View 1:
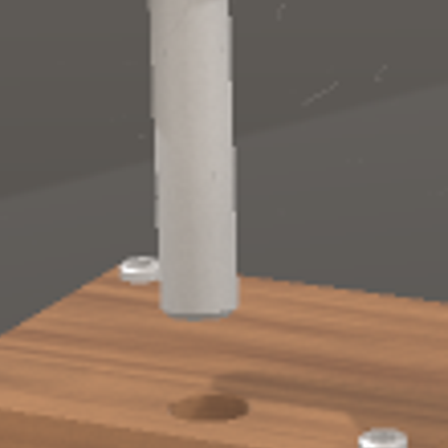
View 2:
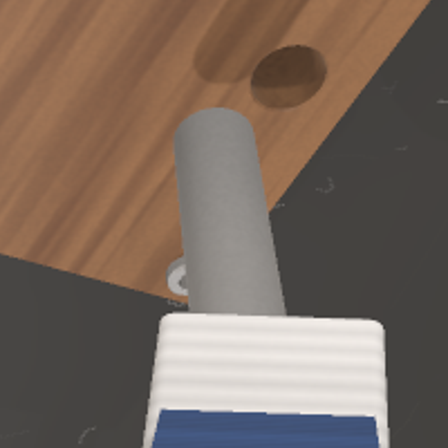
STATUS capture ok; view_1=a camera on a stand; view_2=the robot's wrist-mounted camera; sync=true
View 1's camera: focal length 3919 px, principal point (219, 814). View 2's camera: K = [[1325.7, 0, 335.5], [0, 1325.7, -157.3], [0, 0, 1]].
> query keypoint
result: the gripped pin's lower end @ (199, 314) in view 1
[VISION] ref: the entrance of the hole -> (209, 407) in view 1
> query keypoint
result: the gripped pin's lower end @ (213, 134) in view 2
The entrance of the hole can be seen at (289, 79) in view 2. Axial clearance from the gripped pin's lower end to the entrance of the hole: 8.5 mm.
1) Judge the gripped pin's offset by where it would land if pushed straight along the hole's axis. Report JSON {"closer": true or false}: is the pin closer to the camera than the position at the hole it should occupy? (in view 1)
{"closer": false}
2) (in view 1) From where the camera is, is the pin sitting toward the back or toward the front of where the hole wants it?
back
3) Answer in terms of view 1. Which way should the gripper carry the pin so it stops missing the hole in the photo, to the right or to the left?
It should carry it to the right.
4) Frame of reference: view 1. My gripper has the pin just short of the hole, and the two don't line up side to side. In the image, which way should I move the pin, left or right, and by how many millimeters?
Right, 1 mm
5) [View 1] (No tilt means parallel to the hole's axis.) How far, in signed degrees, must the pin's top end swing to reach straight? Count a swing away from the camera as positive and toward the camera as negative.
-8°
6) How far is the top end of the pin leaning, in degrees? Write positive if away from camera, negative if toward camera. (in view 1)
+8°
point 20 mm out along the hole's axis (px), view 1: (204, 262)
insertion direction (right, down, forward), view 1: [0.04, 0.90, 0.44]
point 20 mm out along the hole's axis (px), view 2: (333, 177)
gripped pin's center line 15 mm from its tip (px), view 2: (224, 216)
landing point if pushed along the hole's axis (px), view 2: (198, 93)
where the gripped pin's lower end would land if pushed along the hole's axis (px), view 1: (202, 375)
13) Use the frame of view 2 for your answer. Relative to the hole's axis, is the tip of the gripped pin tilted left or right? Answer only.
right
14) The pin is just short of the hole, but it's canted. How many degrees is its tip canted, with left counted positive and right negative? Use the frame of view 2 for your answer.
-7°
